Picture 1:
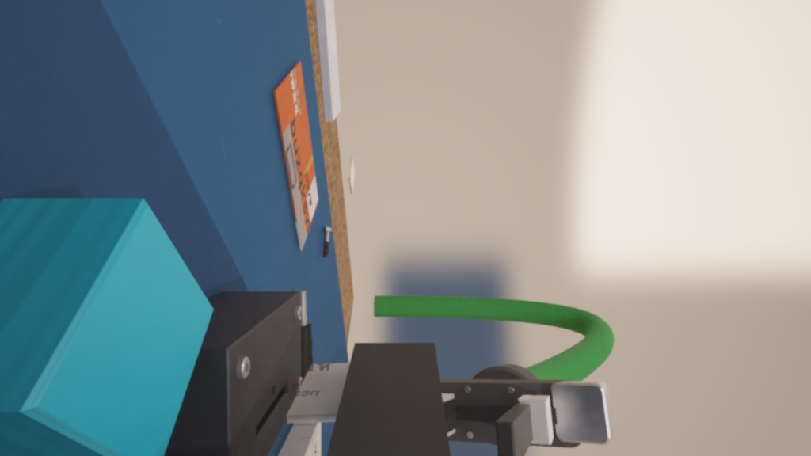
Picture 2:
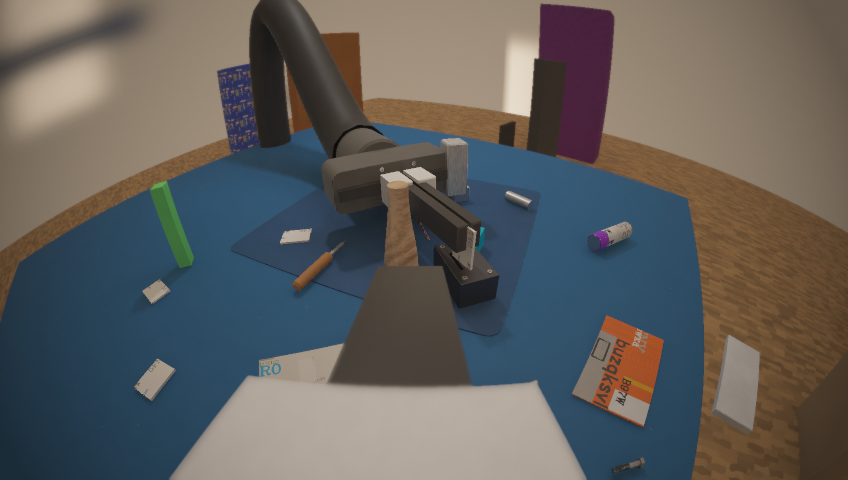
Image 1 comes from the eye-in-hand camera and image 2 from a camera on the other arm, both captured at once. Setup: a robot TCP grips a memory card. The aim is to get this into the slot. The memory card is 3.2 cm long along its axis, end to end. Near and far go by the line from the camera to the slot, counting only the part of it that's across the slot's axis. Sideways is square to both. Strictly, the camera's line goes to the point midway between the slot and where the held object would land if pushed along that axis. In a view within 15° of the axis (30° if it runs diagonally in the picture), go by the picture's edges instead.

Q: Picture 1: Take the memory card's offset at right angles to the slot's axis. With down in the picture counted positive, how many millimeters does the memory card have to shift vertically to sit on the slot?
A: 4.2 mm
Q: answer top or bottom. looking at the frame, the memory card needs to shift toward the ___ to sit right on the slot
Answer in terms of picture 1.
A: bottom
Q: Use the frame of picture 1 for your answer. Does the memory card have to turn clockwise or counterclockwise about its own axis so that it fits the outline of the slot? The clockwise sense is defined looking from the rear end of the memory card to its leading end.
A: clockwise
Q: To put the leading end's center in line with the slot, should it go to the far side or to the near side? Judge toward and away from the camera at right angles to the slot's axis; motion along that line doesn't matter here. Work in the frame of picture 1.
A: near side
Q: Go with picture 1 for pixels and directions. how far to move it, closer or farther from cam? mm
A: closer, 8.3 mm
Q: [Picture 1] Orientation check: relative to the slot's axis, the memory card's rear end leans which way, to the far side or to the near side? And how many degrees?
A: 3.5° to the near side
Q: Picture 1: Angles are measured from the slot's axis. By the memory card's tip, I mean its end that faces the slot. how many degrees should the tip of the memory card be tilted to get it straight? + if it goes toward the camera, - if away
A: +3.5°
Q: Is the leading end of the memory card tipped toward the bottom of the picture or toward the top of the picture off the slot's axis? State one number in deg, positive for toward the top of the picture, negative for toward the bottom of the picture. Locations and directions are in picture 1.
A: -1.3
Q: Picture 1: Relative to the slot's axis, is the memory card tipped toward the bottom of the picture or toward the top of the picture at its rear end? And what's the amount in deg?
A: 1.3° up
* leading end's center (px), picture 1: [300, 390]
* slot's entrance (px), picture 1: [273, 408]
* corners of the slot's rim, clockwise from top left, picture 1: [287, 383], [287, 392], [256, 440], [256, 428]
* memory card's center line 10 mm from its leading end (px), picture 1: [337, 389]
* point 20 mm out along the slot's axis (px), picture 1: [355, 408]
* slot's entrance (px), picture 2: [456, 260]
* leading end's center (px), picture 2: [461, 262]
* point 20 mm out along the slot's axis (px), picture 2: [457, 239]
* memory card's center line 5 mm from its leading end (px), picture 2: [462, 257]
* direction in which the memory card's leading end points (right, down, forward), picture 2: [-0.01, 0.87, 0.49]
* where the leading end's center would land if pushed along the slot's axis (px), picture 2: [461, 267]
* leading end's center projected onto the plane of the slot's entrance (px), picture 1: [284, 390]
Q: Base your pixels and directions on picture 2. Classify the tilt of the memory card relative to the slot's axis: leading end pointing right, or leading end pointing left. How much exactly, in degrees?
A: 1.1° left
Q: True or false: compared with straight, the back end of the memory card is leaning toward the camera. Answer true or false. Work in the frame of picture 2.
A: false
